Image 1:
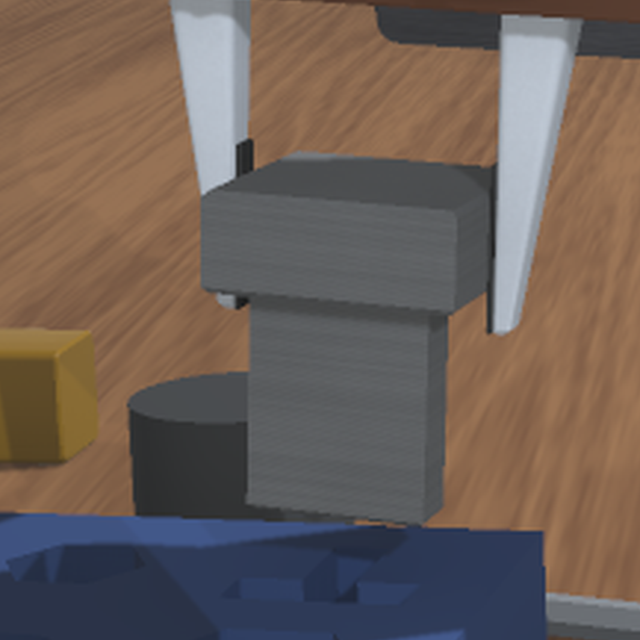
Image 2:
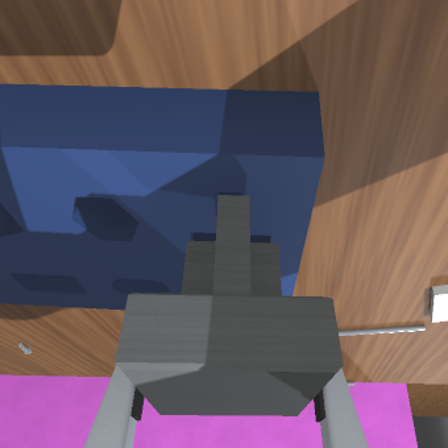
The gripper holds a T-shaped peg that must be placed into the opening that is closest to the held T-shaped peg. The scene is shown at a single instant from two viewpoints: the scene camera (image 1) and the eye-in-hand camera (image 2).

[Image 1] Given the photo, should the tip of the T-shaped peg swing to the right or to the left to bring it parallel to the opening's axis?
Right

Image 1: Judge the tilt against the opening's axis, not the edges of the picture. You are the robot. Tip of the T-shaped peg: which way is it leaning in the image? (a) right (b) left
b

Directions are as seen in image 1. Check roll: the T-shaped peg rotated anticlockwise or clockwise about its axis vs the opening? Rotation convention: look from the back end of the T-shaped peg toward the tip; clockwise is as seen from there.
Clockwise

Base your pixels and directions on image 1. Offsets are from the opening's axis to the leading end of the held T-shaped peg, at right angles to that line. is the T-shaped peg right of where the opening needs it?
yes

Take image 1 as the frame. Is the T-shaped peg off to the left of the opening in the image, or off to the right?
It's off to the right.

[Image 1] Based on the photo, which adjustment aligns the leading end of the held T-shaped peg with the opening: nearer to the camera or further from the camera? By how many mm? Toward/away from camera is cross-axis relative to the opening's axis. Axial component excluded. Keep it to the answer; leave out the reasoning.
Nearer, 8.0 mm

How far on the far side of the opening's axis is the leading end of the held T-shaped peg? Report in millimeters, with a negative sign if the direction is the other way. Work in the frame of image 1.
+8.0

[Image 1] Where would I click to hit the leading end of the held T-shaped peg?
(364, 494)

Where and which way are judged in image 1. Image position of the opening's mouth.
(336, 573)

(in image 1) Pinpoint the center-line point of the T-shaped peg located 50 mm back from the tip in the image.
(371, 185)

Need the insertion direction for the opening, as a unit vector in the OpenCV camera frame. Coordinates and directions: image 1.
[0.03, 0.97, 0.23]

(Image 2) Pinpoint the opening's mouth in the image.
(229, 226)

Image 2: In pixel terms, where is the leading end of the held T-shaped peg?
(233, 231)

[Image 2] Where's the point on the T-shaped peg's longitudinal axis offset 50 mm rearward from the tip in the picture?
(229, 394)

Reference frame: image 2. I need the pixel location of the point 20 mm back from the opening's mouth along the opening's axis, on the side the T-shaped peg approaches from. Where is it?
(224, 273)

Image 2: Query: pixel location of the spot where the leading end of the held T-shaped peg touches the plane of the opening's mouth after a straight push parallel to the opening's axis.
(235, 206)

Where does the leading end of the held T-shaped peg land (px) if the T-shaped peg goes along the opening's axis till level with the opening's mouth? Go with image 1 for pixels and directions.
(367, 558)
